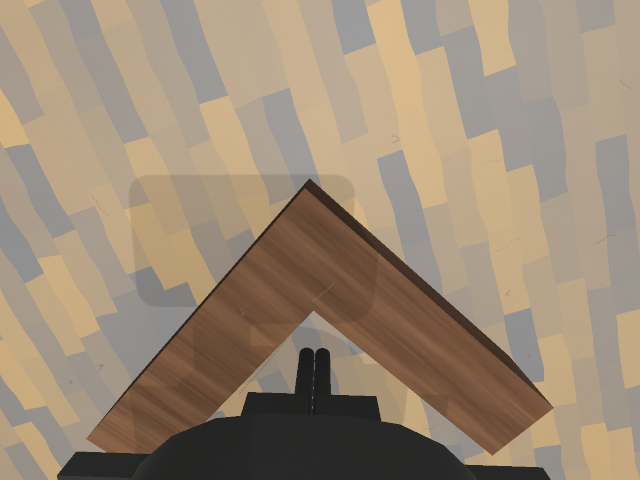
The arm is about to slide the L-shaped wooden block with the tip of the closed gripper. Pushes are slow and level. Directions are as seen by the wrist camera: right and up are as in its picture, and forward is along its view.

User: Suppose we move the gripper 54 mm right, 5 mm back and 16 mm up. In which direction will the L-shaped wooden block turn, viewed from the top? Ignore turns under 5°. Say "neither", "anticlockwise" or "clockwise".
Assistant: anticlockwise

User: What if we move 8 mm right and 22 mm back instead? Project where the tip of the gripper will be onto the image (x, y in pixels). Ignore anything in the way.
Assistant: (342, 389)

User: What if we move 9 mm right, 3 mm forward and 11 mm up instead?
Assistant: (340, 326)
